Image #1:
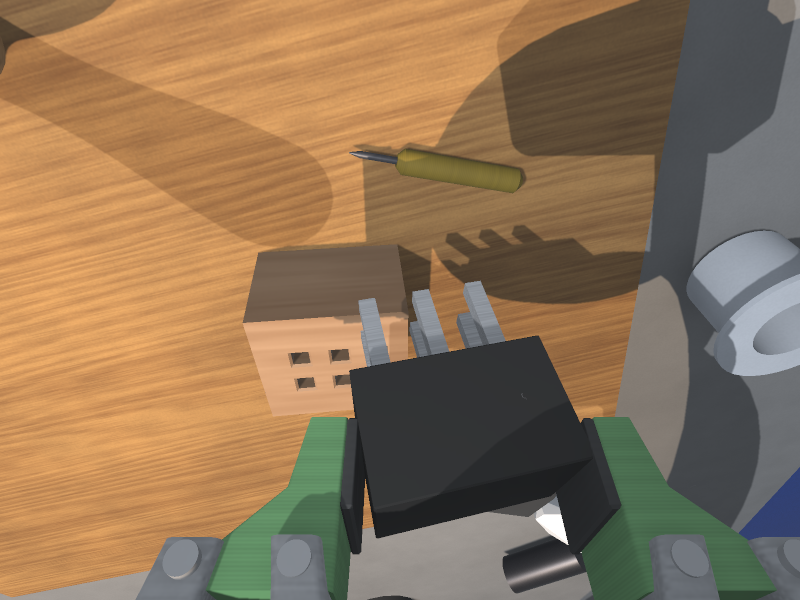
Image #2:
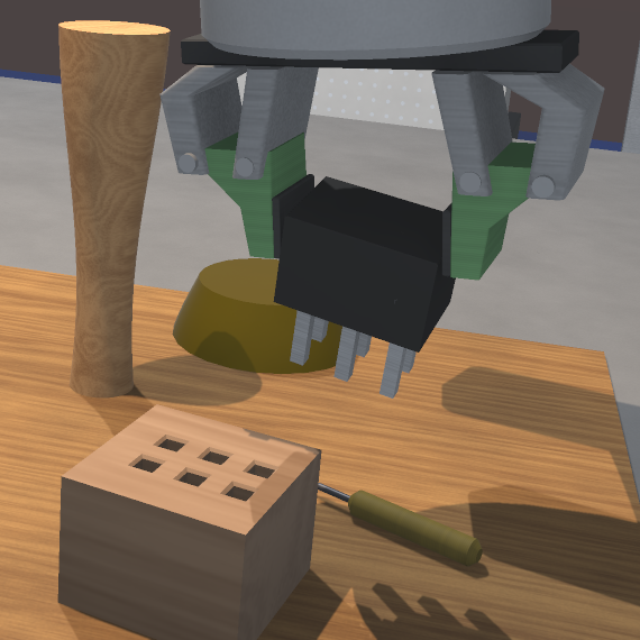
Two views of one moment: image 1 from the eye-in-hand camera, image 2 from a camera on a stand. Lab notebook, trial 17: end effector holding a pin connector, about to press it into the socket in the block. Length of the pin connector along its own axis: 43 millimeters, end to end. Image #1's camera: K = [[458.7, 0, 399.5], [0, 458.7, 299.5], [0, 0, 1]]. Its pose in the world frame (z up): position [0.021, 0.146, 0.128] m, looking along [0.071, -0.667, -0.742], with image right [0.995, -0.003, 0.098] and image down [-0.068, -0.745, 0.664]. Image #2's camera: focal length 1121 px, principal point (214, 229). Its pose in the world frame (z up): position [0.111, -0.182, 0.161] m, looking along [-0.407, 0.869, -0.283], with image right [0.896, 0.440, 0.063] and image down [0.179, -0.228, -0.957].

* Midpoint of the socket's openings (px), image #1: (342, 369)
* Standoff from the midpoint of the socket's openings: 17.2 mm
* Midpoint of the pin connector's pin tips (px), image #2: (351, 363)
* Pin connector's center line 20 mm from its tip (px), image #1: (442, 387)
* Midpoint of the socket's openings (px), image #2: (204, 466)

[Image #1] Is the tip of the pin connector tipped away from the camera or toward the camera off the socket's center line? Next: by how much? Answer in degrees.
12 degrees toward

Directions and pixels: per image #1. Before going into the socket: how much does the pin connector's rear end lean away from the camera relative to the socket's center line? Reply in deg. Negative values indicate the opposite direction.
12
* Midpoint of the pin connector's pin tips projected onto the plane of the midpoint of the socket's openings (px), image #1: (410, 265)
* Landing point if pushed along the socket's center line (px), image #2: (345, 425)
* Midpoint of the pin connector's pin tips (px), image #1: (418, 310)

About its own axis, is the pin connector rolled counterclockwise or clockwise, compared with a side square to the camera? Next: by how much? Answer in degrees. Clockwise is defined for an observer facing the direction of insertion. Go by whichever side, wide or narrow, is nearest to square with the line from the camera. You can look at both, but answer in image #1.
13 degrees clockwise
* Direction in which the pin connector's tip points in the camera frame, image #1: [-0.22, -0.79, 0.58]

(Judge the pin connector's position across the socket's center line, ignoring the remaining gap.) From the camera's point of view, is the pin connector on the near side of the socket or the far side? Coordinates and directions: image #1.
The near side.

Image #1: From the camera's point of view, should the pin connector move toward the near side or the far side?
Toward the far side.

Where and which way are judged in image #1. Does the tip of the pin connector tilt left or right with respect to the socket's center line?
Left

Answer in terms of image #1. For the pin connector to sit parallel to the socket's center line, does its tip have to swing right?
Yes
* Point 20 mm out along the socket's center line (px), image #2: (209, 388)

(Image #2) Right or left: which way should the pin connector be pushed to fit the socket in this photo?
It should be pushed to the left.

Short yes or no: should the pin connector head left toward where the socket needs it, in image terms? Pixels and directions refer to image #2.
Yes
